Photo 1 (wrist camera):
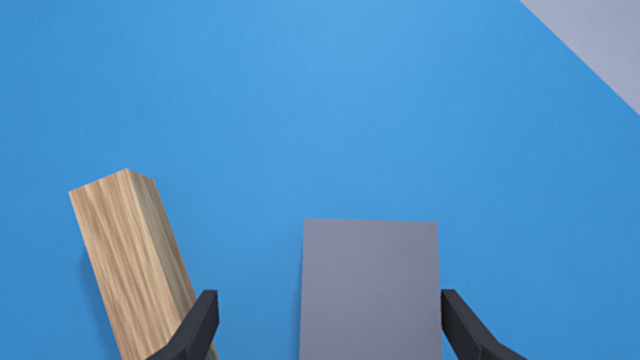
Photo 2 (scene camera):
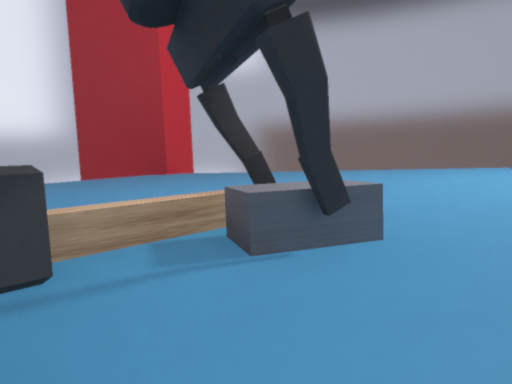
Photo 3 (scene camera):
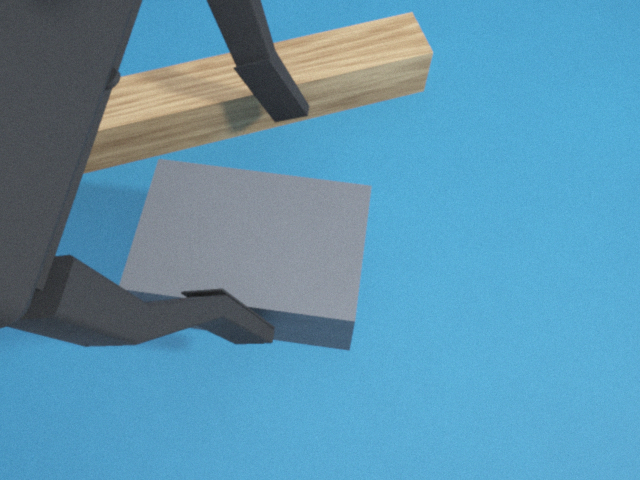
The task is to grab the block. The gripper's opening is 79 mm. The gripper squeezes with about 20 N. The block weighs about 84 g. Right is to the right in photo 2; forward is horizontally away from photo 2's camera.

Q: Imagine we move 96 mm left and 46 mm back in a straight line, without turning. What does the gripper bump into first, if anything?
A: The mallet
